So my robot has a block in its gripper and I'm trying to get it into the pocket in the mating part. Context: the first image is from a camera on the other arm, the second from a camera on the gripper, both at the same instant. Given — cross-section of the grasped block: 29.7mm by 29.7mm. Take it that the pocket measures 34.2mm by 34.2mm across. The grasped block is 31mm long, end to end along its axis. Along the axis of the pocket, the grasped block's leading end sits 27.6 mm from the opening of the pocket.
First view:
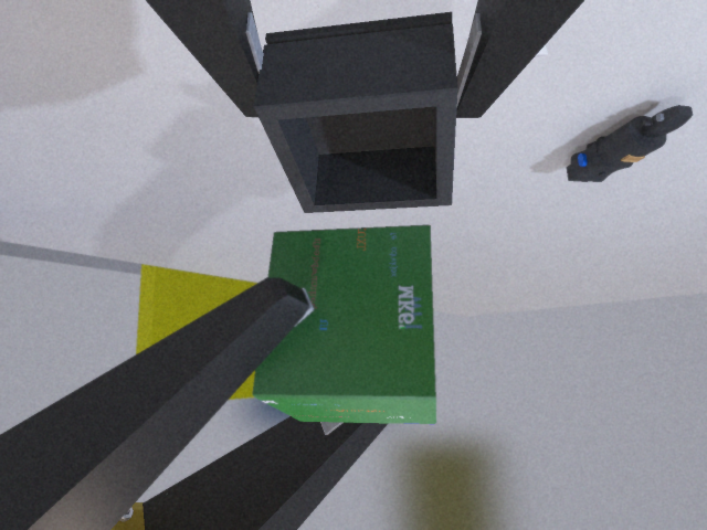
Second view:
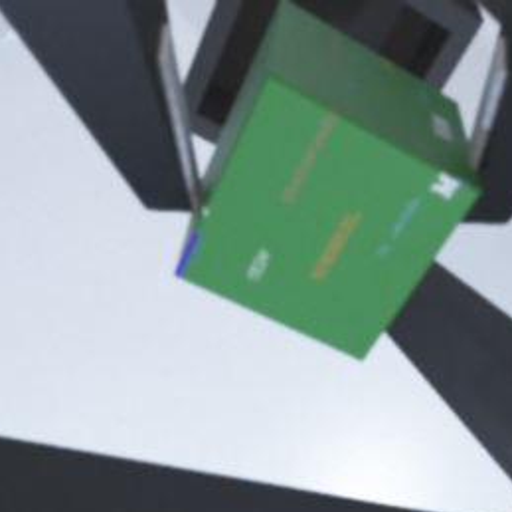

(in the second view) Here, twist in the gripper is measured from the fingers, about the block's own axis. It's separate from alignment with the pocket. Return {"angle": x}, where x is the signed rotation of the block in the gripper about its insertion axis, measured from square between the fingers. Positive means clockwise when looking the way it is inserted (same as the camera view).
{"angle": 26}

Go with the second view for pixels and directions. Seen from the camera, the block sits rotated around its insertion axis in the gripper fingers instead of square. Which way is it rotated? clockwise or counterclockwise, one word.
clockwise

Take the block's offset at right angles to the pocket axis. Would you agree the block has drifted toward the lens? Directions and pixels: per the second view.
No
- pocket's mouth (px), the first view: (366, 163)
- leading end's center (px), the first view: (361, 261)
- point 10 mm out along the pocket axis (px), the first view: (364, 198)
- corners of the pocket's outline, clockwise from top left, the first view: (277, 120), (436, 106), (437, 198), (314, 205)
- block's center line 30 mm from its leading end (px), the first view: (356, 405)
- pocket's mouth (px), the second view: (319, 74)
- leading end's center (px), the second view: (325, 140)
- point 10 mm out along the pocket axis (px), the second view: (317, 94)
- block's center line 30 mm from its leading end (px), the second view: (321, 231)
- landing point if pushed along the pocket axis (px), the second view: (328, 79)
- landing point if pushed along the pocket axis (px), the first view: (365, 159)
